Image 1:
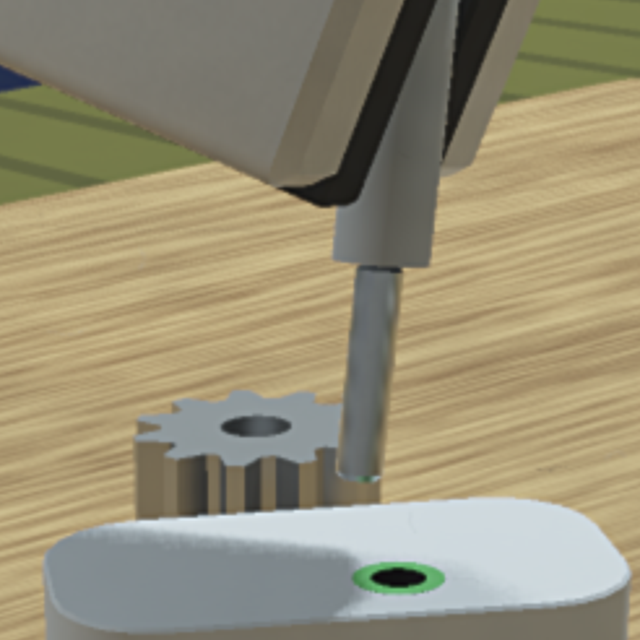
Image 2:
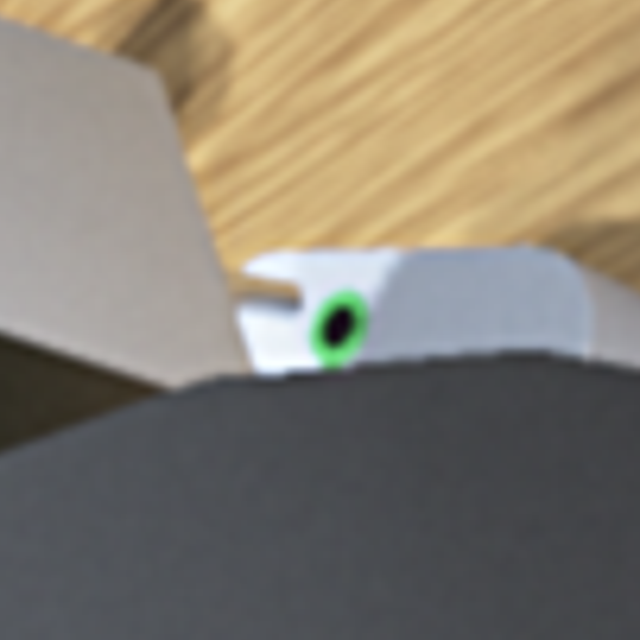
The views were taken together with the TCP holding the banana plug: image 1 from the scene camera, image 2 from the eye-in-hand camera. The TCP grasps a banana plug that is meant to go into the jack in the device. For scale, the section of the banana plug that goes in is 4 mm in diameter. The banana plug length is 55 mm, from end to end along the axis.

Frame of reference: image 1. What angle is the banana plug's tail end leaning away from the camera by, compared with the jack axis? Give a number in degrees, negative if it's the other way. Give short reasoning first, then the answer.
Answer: If it were straight, the banana plug would be seen about 71° from end-on
It's seen about 81° from end-on
Its tail end leans 81 - 71 = 10° away from the camera, so its tip points towards the camera
Answer: 10

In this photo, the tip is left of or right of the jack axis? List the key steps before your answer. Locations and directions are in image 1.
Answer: Tip at [358, 479], jack at [398, 578]
Gap along the axis ≈ 8.9 mm
Pushed straight in, it lands at [357, 579]
Its miss has a component of 41.0 px left
Scale that way ≈ 11.96 px/mm
Offset = 41.0 / 11.96 = 3.4 mm
Answer: left

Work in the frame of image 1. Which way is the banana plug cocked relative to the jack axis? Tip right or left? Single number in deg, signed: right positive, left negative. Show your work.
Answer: Tip at [358, 479]
20 mm back along its center line: [383, 238]
If it were straight, that would be at [361, 244]
The difference has a component of 22.0 px right
At about 12.51 px/mm, that's 22.0 / 12.51 = 1.8 mm
Its tail end leans asin(1.8 / 20) = 5° that way, so its tip points left
Answer: -5

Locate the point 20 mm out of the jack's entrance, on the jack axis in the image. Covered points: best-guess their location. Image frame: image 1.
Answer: [402, 350]

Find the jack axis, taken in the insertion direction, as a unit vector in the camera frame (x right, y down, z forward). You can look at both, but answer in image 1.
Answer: [0.06, 0.92, 0.40]

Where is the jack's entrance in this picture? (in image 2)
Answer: [338, 327]

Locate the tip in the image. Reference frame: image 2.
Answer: [296, 302]

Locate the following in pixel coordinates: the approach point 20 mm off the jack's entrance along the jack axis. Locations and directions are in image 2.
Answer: [185, 260]

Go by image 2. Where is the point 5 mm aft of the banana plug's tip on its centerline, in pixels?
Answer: [251, 294]

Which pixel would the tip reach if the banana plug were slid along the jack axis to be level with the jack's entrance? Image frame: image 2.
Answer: [363, 331]
